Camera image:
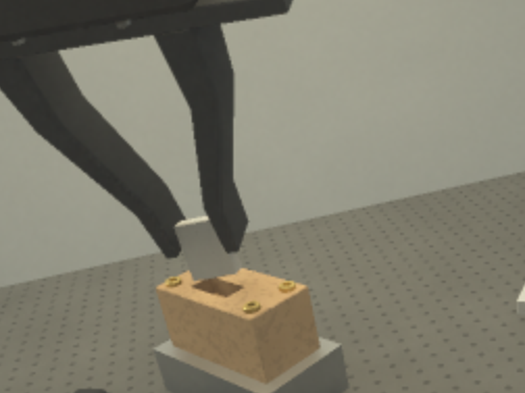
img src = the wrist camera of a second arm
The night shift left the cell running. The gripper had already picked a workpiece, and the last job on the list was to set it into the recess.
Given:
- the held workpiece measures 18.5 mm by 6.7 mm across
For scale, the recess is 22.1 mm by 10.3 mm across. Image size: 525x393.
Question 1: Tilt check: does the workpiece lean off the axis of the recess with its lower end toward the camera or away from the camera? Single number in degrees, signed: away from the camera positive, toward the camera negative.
-7
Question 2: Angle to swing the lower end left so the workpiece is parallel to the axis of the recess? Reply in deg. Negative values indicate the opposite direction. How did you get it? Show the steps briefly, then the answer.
Lower end at (218, 275)
20 mm back along its center line: (201, 227)
If it were straight, that would be at (206, 227)
The difference has a component of 4.1 px left
At about 2.7 px/mm, that's 4.1 / 2.7 = 1.5 mm
Its upper end leans asin(1.5 / 20) = 4° that way, so its lower end points right
Final answer: 4
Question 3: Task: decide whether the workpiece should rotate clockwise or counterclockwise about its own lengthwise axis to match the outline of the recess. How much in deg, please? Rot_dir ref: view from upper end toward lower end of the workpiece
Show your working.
Across its lower end, its midline runs from (198, 278) to (238, 271)
Matched to the recess, that would run from (205, 273) to (231, 276)
So it's rolled about 30° counterclockwise
Final answer: Clockwise, 30 deg
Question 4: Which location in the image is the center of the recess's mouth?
(217, 286)
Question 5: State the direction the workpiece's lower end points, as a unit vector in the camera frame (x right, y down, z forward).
[0.23, 0.90, 0.36]
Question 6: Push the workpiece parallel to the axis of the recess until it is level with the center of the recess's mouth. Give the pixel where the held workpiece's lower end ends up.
(220, 285)
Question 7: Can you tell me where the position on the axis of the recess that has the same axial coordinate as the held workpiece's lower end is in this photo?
(214, 276)
